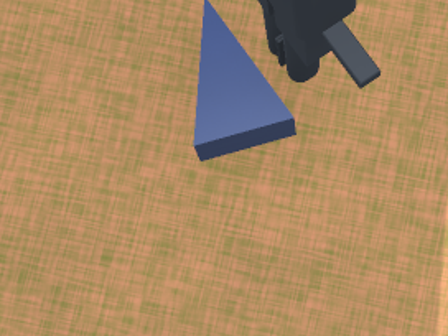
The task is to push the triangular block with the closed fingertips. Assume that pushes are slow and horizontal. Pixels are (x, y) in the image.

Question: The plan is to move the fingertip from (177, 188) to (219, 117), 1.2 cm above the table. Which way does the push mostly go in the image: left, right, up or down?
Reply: up

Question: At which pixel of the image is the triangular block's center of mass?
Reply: (233, 95)

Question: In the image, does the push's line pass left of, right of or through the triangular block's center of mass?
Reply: Through it

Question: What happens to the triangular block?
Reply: It slides along with almost no turn.
